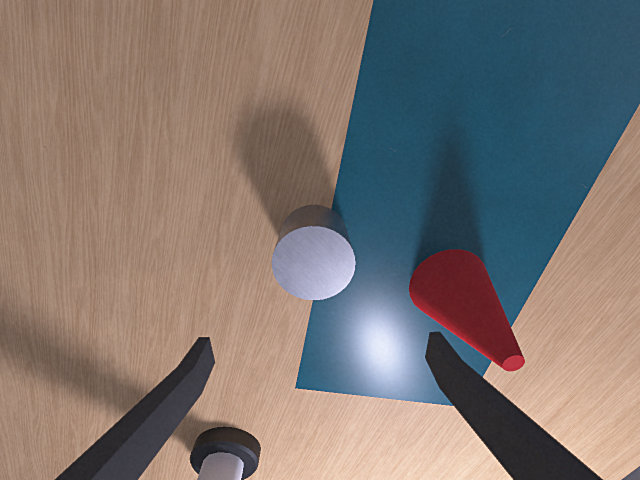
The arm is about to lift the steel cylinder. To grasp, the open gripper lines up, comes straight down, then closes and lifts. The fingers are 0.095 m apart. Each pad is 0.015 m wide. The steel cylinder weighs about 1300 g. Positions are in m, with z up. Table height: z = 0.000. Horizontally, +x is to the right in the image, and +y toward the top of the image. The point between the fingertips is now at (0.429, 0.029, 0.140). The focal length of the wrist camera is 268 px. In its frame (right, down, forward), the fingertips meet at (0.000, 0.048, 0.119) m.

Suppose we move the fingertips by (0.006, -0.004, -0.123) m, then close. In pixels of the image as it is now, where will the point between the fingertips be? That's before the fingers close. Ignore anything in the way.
(325, 244)

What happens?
It's held firmly, and lifts cleanly.

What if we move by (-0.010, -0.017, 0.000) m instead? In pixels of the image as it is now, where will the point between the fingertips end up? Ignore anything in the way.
(298, 376)

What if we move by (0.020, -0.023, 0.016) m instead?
(366, 419)

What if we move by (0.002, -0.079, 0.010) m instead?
(324, 477)

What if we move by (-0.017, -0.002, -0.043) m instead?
(289, 295)

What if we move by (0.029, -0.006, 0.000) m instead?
(383, 356)

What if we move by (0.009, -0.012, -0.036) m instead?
(335, 316)

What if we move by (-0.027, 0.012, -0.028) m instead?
(267, 289)

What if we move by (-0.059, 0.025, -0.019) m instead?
(194, 277)
